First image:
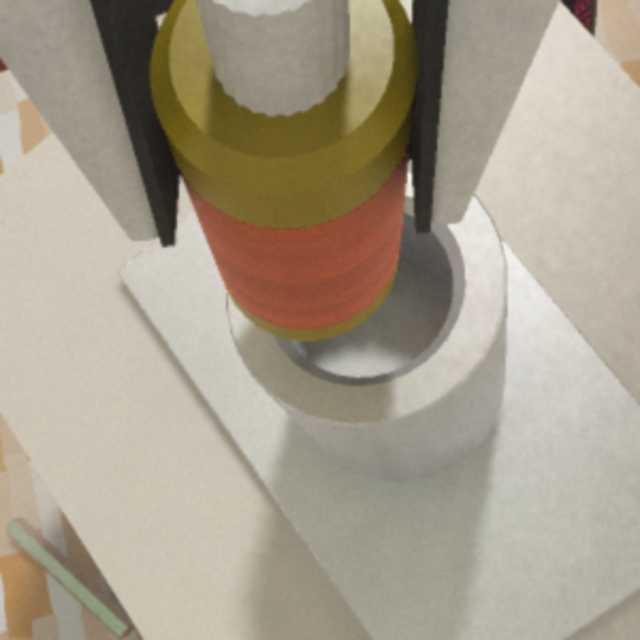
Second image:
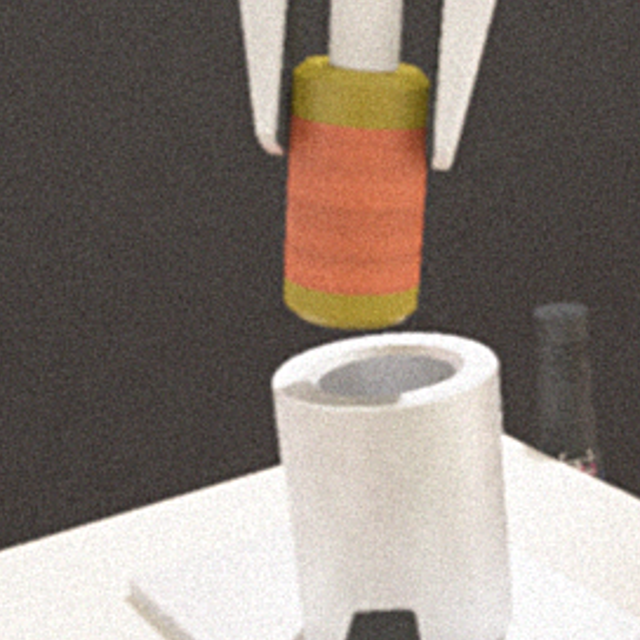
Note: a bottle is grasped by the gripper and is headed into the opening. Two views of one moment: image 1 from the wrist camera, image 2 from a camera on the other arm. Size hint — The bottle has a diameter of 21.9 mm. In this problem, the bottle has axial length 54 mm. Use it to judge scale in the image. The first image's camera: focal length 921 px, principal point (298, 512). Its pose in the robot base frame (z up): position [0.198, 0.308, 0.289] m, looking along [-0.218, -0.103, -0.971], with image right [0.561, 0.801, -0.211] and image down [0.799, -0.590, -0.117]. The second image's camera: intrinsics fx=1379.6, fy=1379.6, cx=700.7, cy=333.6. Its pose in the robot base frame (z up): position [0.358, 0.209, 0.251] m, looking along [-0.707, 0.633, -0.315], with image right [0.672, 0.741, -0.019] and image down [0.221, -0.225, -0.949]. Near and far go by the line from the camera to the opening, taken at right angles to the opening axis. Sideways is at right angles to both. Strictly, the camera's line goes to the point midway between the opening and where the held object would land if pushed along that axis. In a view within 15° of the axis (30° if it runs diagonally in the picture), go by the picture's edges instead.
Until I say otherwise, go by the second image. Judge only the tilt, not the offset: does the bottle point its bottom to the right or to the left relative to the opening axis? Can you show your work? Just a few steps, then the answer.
Bottom at (350, 312)
50 mm back along its center line: (366, 16)
If it were straight, that would be at (319, 14)
The difference has a component of 46.6 px to the right
At about 6.41 px/mm, that's 46.6 / 6.41 = 7.3 mm
Its back end leans asin(7.3 / 50) = 8° that way, so its bottom points to the left
Answer: left

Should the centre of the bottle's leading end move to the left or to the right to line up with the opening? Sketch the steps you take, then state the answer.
Bottom at (350, 312), opening at (386, 368)
Gap along the axis ≈ 10.6 mm
Pushed straight in, it lands at (356, 370)
Its miss has a component of 29.9 px to the left
Scale that way ≈ 5.9 px/mm
Offset = 29.9 / 5.9 = 5.1 mm
Answer: right
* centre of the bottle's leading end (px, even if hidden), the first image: (309, 260)
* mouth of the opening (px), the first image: (362, 286)
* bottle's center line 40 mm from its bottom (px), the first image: (283, 68)
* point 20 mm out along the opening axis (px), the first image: (336, 223)
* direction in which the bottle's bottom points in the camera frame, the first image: [0.07, 0.12, 0.99]
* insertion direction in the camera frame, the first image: [0.21, 0.12, 0.97]
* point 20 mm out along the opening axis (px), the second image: (375, 257)
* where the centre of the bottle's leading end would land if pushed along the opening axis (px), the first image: (325, 290)
